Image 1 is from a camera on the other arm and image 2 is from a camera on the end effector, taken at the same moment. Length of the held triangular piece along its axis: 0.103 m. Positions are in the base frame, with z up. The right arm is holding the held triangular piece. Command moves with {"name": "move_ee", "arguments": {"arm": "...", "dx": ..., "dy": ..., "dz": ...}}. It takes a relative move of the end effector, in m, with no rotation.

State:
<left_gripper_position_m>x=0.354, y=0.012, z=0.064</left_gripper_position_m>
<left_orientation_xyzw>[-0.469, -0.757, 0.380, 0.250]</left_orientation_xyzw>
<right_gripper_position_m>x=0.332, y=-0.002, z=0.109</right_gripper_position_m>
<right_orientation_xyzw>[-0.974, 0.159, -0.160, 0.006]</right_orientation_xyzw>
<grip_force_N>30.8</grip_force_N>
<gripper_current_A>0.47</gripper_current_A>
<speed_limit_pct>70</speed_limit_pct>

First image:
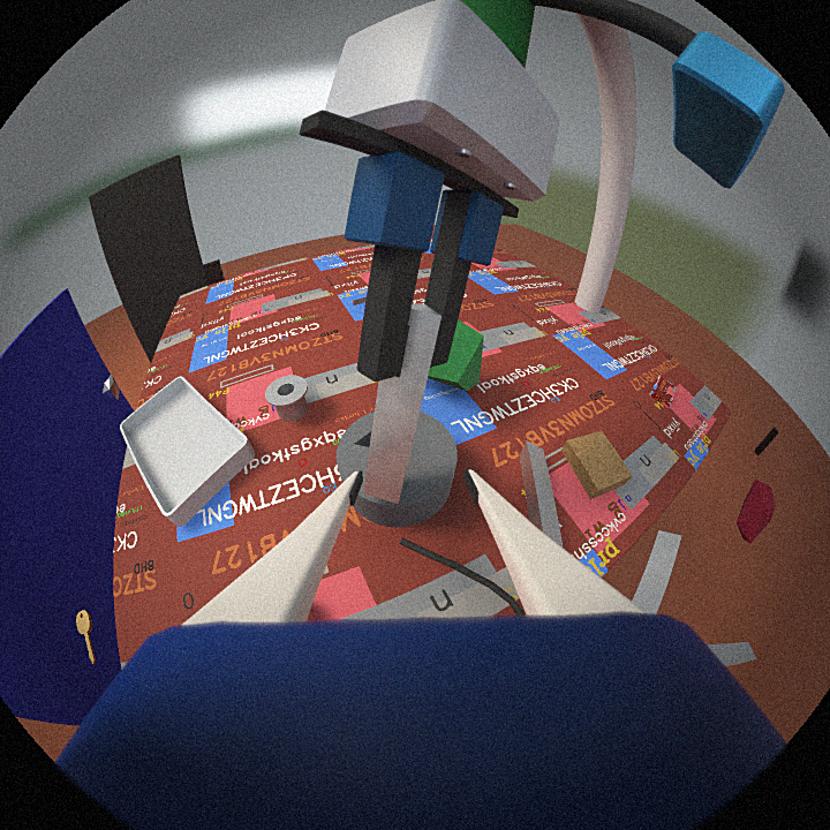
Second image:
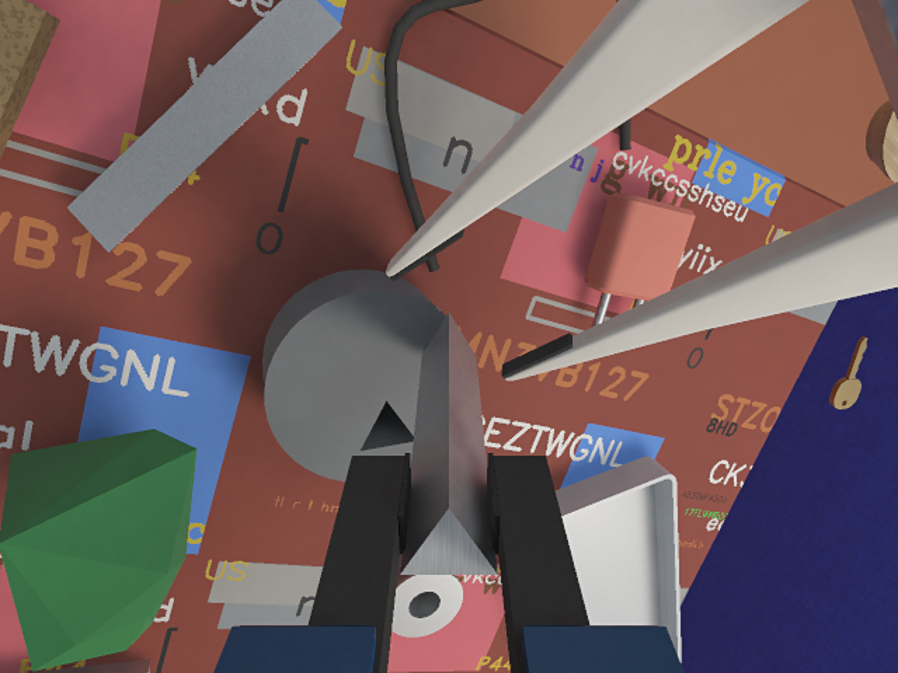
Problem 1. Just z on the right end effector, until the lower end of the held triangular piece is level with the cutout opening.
{"name": "move_ee", "arguments": {"arm": "right", "dx": 0.000, "dy": 0.000, "dz": -0.005}}
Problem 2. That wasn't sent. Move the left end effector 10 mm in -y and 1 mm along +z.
{"name": "move_ee", "arguments": {"arm": "left", "dx": 0.000, "dy": -0.010, "dz": 0.001}}
